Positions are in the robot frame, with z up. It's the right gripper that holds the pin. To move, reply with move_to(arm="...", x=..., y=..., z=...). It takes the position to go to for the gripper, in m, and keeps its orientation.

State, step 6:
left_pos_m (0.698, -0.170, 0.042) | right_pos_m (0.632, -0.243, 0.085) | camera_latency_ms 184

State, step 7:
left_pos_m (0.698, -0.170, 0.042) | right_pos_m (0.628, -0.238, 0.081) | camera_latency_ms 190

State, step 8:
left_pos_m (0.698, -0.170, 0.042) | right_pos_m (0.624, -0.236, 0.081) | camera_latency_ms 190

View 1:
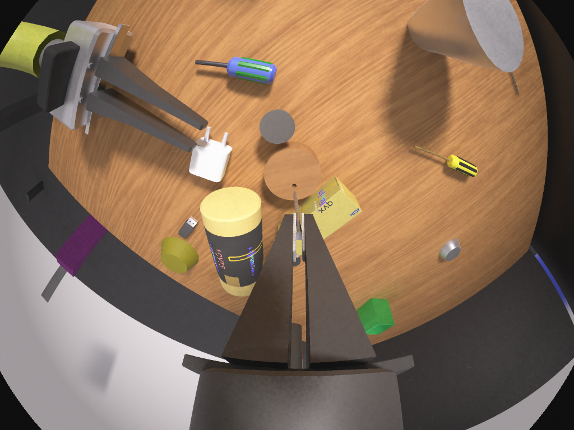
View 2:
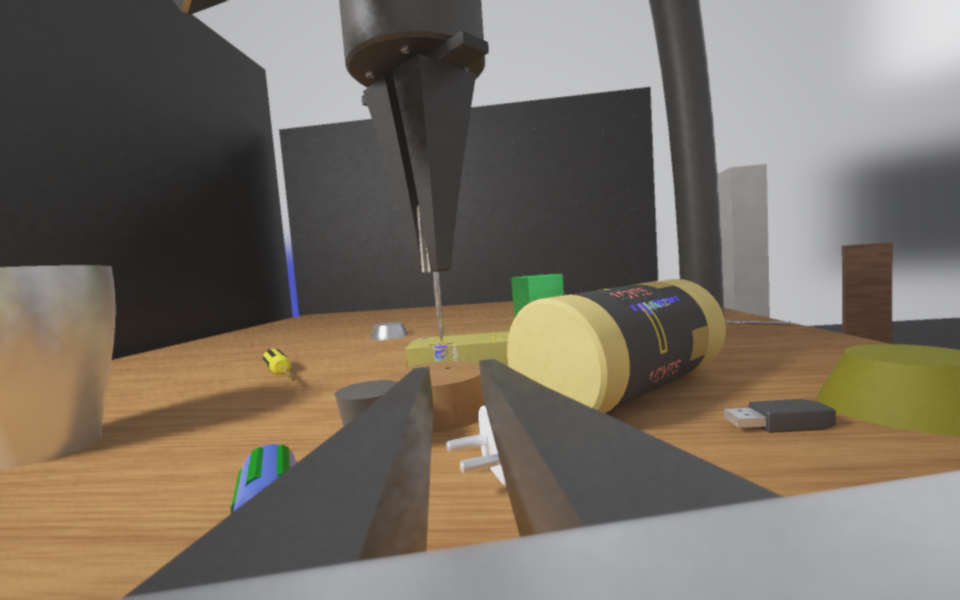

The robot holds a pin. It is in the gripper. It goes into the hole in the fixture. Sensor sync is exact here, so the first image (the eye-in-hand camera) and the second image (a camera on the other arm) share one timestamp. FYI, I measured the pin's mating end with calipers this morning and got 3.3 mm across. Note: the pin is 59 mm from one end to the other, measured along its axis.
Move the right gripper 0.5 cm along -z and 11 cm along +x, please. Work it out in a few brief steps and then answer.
Now at (0.624, -0.236, 0.081)
Move by (0.110, 0.000, -0.005)
x: 0.624 + 0.110 = 0.734
y: -0.236 + 0.000 = -0.236
z: 0.081 - 0.005 = 0.076
So: move_to(arm="right", x=0.734, y=-0.236, z=0.076)
